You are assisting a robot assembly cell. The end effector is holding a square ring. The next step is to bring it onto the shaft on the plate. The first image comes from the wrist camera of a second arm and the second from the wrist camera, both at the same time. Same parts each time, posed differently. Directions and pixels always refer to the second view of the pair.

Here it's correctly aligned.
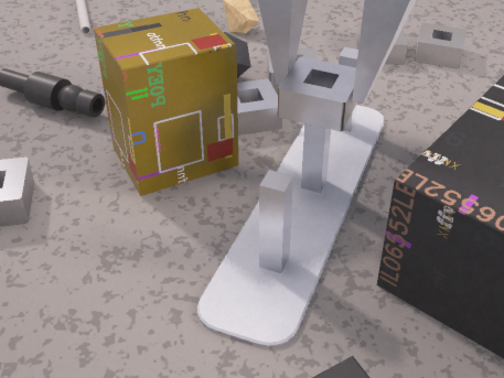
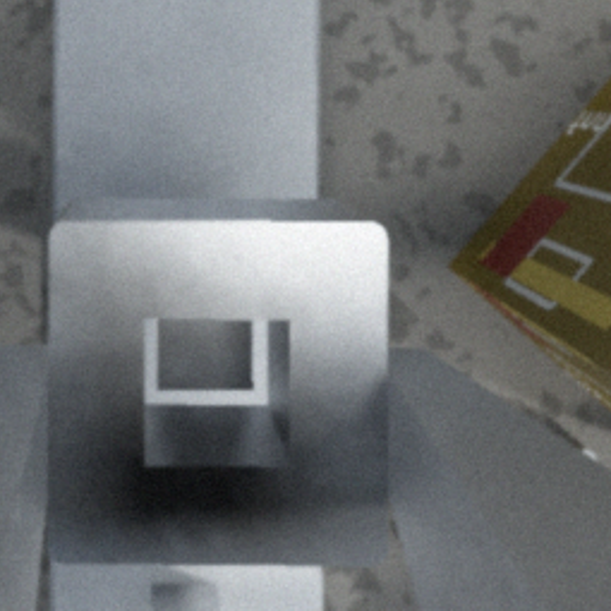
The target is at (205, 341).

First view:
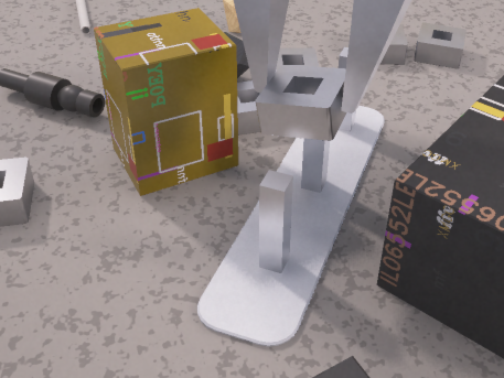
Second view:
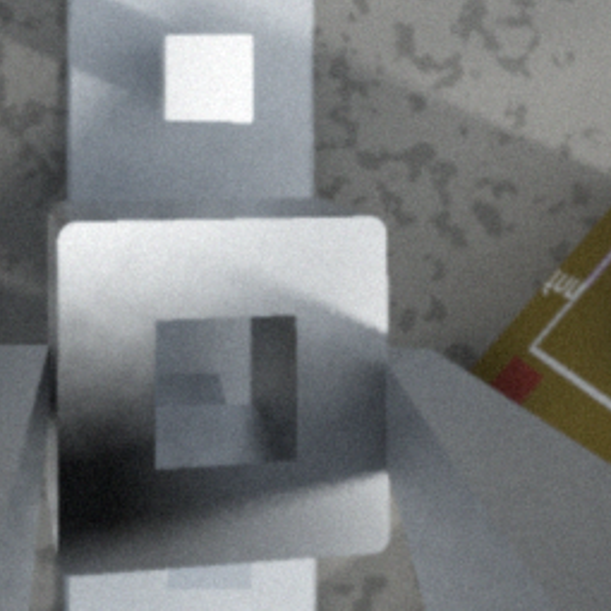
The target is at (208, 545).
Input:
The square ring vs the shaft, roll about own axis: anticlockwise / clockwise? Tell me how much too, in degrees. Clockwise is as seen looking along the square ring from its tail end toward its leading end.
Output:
0.0°

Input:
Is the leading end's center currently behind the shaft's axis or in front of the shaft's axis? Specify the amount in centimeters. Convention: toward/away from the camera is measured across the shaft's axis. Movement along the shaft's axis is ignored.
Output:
2.79 cm in front

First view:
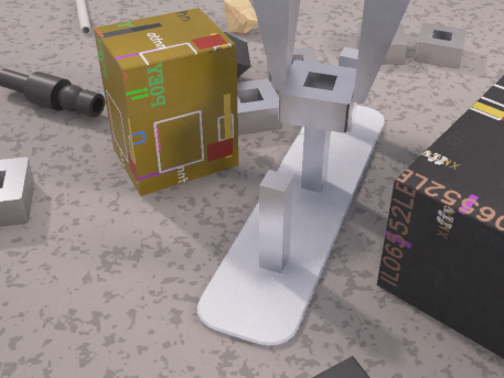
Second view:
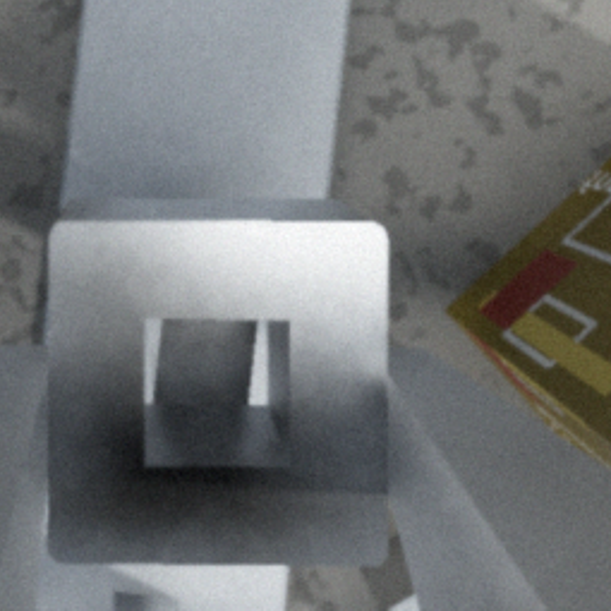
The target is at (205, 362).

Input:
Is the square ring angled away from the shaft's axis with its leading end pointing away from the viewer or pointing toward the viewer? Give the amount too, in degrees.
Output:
0.0°

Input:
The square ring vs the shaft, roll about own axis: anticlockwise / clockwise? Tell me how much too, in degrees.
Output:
6.5° anticlockwise

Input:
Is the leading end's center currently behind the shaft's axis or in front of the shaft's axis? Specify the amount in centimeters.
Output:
0.21 cm in front

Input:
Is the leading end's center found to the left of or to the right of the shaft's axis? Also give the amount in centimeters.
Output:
0.05 cm right

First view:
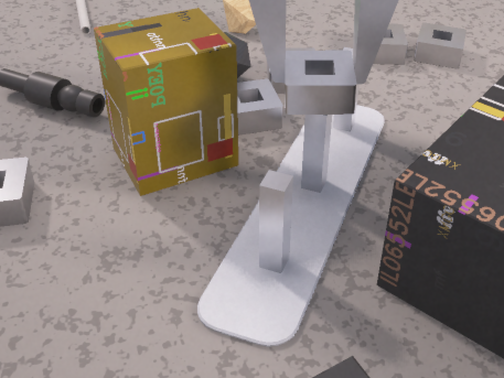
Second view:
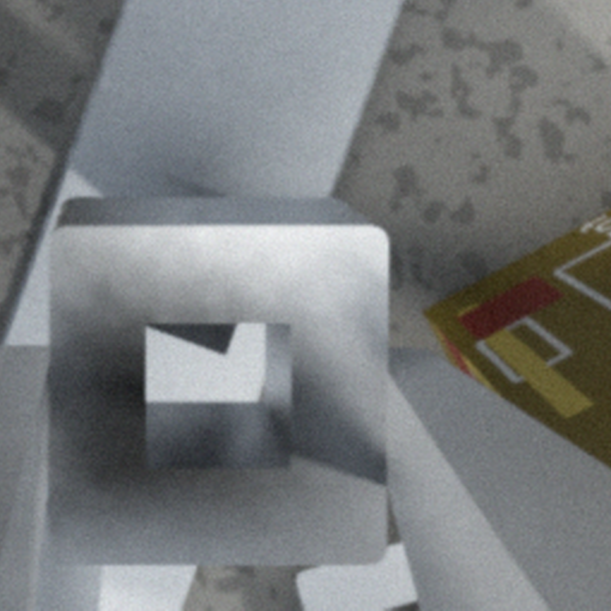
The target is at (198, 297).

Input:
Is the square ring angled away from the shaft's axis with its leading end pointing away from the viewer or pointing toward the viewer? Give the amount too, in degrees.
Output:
0.0°

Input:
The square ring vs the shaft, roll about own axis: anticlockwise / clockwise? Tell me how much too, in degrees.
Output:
19.7° anticlockwise

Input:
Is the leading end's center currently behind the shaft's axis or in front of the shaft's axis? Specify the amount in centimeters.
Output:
0.34 cm behind

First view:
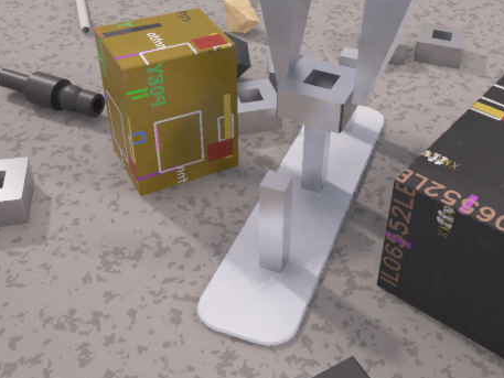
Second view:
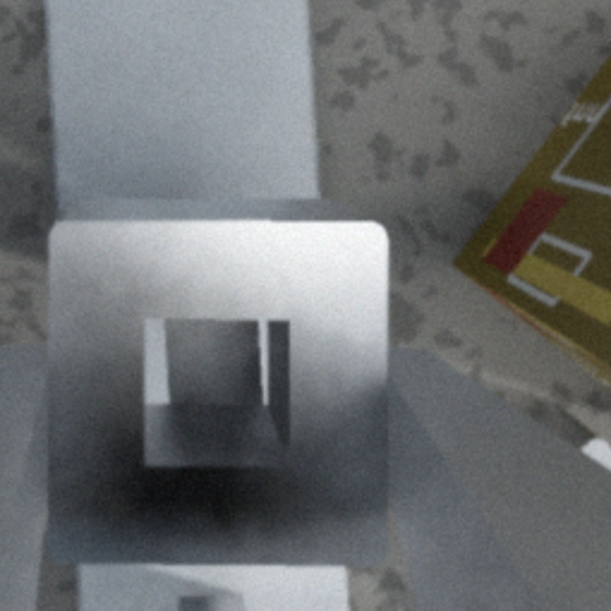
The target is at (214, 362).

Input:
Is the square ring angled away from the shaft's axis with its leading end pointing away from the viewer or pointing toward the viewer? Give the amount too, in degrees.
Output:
0.0°

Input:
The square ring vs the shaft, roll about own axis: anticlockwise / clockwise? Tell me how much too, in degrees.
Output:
3.6° clockwise

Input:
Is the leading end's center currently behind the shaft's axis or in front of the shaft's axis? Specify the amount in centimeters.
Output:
0.28 cm in front

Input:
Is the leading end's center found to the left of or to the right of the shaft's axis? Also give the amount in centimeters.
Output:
0.04 cm left

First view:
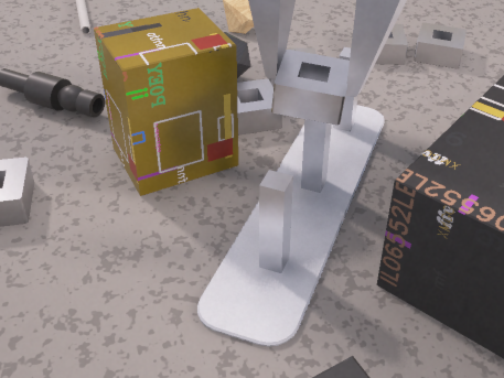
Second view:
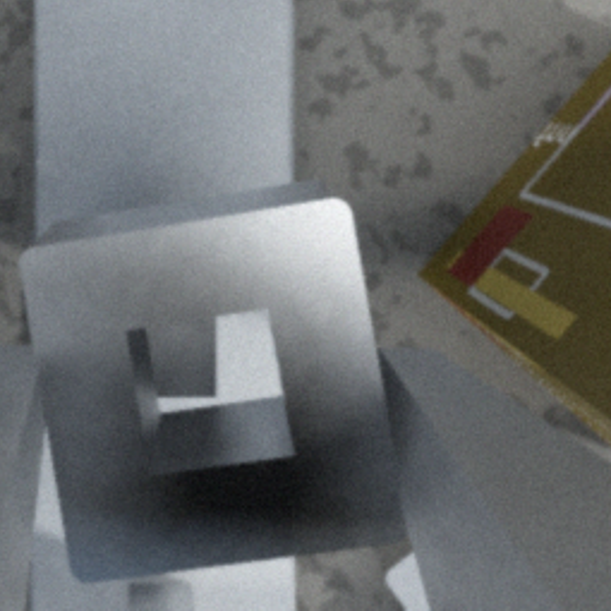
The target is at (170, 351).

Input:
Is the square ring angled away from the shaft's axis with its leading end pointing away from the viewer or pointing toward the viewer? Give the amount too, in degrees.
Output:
0.9° away

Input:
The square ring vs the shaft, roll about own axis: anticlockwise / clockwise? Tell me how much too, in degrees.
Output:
10.2° anticlockwise

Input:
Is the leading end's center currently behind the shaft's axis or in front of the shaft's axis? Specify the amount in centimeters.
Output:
0.14 cm in front

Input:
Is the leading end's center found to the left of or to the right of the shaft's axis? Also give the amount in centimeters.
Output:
0.44 cm right
